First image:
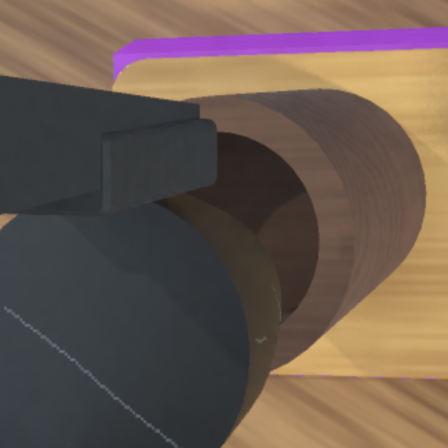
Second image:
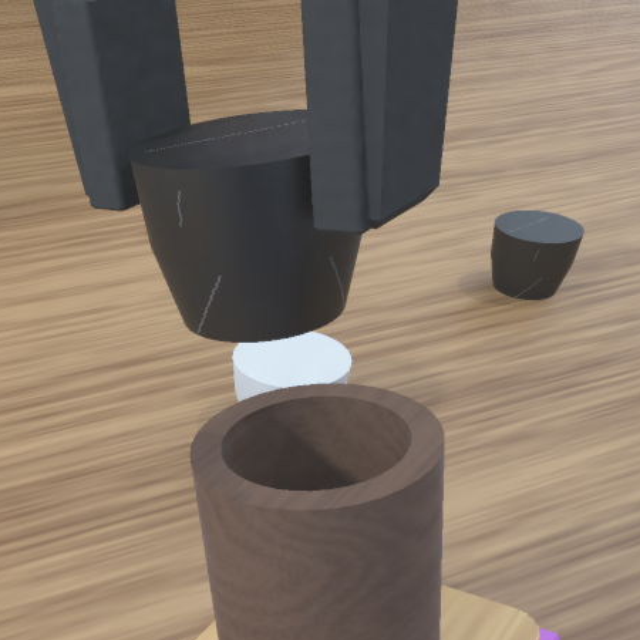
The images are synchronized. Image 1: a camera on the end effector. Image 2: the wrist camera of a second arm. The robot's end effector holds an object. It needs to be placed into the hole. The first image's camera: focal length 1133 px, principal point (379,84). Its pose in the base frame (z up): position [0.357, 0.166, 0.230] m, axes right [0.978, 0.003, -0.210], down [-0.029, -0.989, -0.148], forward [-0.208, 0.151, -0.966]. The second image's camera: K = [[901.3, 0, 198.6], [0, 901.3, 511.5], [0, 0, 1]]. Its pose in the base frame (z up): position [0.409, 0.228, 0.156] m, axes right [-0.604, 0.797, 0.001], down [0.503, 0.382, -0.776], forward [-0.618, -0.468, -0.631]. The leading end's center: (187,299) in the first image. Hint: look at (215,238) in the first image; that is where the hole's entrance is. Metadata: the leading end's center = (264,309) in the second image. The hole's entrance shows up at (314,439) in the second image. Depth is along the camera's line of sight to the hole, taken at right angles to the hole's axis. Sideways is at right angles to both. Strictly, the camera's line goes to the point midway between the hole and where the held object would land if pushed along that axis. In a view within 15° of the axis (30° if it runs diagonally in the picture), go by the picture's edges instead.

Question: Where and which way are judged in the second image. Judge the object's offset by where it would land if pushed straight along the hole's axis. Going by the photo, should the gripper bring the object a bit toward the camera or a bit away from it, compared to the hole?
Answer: A bit away from the camera, 2 mm.
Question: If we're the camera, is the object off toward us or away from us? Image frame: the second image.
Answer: toward us
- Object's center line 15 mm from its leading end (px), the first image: (137,326)
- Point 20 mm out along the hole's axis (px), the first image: (161,261)
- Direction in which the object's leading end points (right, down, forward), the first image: [0.21, -0.01, 0.98]
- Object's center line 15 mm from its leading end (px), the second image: (254,208)
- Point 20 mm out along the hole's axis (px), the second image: (307,326)
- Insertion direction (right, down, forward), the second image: [0.13, 0.83, 0.55]
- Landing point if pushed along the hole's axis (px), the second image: (277,448)
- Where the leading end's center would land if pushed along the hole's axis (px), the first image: (249,266)
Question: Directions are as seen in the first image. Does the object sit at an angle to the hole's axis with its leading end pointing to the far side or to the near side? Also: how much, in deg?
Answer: 0 degrees
